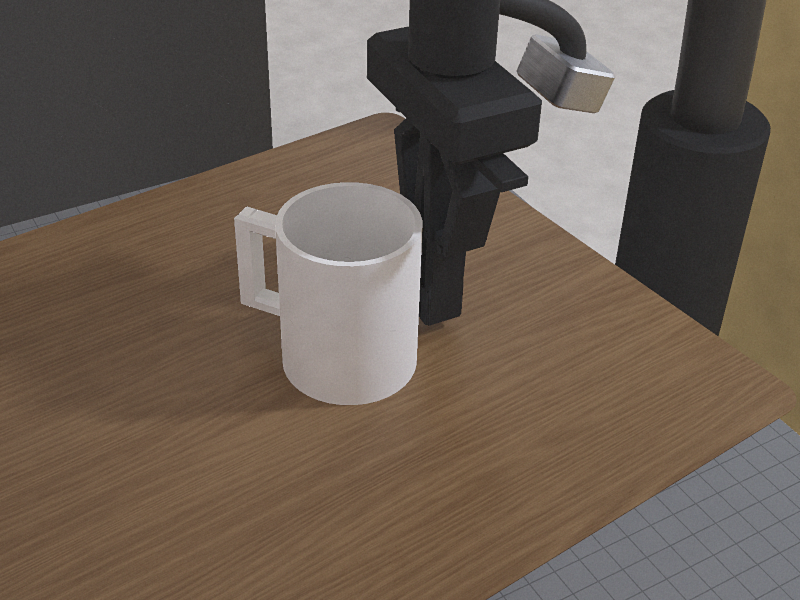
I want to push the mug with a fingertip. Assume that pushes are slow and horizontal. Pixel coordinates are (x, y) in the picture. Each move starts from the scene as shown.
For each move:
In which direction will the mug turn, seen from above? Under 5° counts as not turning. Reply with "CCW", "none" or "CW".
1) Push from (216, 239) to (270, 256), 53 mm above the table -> none
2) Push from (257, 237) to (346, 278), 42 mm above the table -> CW
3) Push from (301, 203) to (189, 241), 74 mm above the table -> CCW
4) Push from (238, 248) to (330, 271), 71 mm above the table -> CCW
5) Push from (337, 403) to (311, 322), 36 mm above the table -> CW
